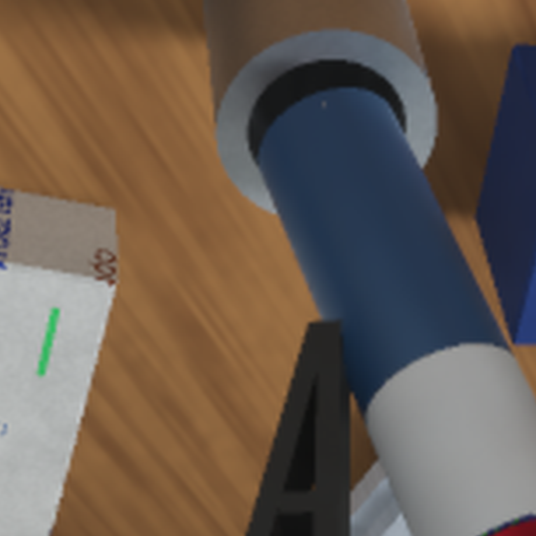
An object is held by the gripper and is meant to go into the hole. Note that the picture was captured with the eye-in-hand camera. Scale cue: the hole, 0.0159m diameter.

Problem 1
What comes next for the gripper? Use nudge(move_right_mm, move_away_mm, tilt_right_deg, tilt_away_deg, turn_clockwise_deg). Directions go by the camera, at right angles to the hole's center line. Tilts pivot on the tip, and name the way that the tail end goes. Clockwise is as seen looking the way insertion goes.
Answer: nudge(0.3, 0.0, -10, -13, 0)
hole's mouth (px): (327,131)
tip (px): (326,142)
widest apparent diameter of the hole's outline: 160 px
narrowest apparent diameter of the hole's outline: 136 px
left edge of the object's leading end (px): (258,166)
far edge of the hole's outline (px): (339,196)
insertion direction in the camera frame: [-0.11, -0.72, 0.68]
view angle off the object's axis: 47°
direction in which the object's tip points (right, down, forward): [-0.31, -0.80, 0.51]
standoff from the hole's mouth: 1.9 mm
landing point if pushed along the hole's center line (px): (324,131)
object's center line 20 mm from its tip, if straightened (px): (350,268)
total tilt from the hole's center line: 16°
